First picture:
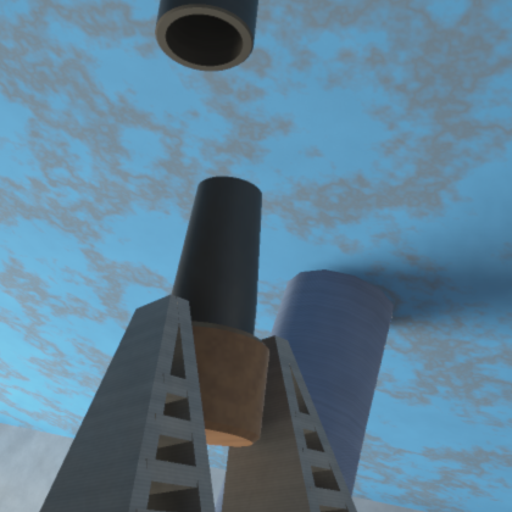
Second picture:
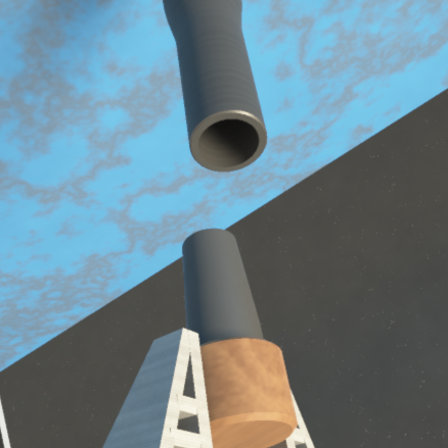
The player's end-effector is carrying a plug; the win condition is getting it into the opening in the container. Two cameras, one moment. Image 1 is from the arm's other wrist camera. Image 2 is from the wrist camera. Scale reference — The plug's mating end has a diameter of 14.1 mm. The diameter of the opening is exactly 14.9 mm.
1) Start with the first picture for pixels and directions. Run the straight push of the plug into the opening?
Not yet. Move the plug 8.0 mm left. Then guide it straight in.
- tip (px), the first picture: (229, 192)
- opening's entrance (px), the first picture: (204, 41)
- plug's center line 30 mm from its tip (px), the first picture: (205, 360)
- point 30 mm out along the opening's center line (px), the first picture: (184, 182)
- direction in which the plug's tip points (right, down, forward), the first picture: [0.14, -0.92, 0.36]
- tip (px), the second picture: (209, 245)
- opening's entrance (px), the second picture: (228, 144)
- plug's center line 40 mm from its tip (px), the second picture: (240, 429)
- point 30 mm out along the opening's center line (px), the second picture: (246, 240)
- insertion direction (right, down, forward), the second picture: [-0.12, -0.84, 0.53]
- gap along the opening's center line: 30.9 mm
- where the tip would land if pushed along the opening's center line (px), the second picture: (195, 145)
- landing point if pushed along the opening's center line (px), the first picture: (246, 47)
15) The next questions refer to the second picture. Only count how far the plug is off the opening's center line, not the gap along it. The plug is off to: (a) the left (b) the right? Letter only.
a
